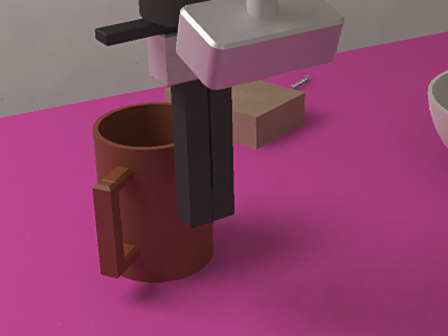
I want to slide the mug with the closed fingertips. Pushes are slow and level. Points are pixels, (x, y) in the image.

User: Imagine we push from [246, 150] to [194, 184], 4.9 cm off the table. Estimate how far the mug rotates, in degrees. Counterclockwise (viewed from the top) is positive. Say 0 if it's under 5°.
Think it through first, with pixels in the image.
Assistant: In the image, it goes mostly left.
The center of mass is at [151, 203]. Projected to the push's height, it's at [150, 190].
The push's line passes below the center of mass.
Pushing left, below the center of mass, turns it clockwise.
Answer: -11
